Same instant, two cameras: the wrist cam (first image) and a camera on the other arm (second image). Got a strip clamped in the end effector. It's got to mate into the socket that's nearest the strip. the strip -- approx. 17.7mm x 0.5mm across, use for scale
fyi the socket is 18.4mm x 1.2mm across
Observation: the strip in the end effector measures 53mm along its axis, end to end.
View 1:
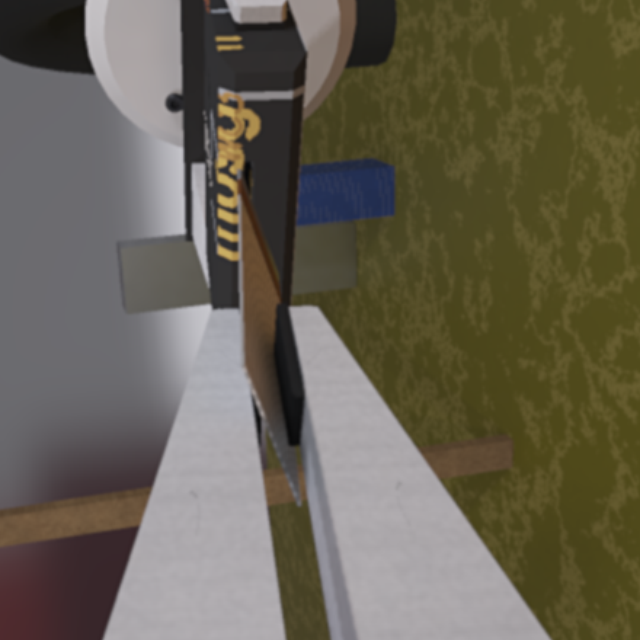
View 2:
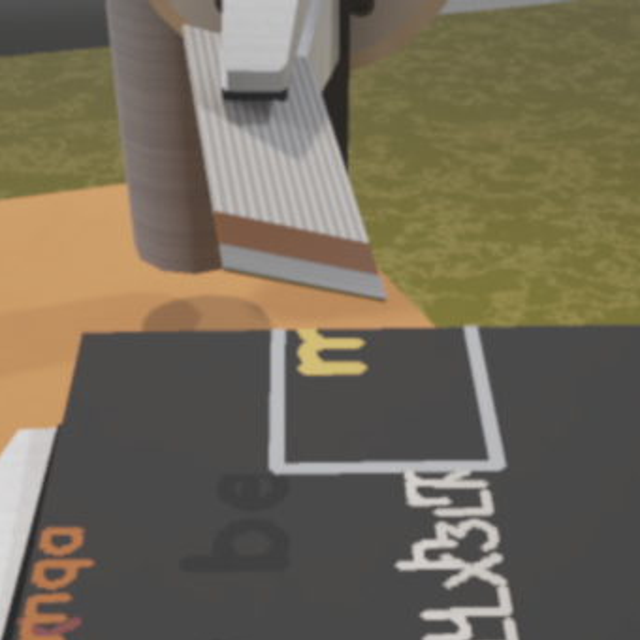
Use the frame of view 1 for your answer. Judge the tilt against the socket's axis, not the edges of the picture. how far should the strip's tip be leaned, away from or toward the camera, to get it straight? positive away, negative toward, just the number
-8.7°
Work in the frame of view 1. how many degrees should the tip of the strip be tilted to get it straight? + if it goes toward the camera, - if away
+8.7°
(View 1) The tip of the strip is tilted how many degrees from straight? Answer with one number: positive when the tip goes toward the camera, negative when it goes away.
-8.7°
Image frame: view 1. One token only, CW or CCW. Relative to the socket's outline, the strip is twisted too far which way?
CCW
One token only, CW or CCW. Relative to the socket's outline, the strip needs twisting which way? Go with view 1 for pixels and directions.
CW
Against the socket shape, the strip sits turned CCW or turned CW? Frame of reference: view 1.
CCW
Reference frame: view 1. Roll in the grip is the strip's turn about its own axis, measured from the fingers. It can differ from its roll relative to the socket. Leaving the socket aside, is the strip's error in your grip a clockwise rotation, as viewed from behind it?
No
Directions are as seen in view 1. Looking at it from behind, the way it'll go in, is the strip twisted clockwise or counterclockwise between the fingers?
counterclockwise
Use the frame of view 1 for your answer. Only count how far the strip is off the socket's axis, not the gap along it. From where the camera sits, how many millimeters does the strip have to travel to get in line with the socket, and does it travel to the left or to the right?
1 mm, to the left
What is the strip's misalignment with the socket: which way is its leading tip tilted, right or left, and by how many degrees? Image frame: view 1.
Right, 2.9 degrees
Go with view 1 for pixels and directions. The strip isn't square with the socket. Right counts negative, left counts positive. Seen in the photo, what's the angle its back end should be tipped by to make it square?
-2.9°
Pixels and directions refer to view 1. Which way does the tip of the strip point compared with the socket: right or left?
Right
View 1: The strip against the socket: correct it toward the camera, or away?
away
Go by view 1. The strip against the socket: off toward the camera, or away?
toward the camera
